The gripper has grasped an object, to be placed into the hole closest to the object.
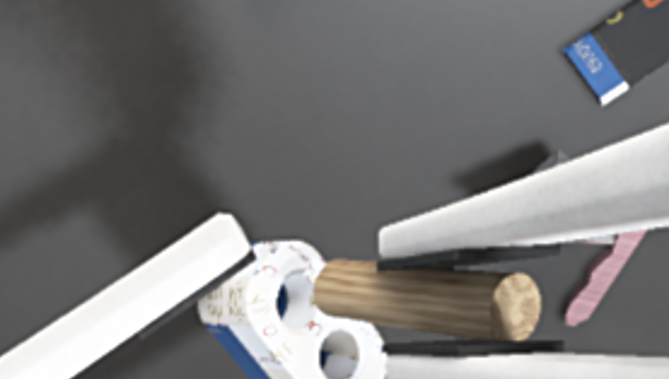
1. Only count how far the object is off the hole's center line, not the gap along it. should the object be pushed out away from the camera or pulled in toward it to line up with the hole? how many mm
pushed out away from the camera, 3.7 mm

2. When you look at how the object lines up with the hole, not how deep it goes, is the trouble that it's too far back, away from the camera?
No

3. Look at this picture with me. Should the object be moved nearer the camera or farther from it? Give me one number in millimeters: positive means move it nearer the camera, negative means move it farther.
-3.7 mm

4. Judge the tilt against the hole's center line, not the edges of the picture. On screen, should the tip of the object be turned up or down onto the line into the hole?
down

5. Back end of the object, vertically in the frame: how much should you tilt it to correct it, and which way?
4.1°, up

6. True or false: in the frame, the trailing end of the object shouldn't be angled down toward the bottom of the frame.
True

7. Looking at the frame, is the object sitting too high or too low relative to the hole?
Too high
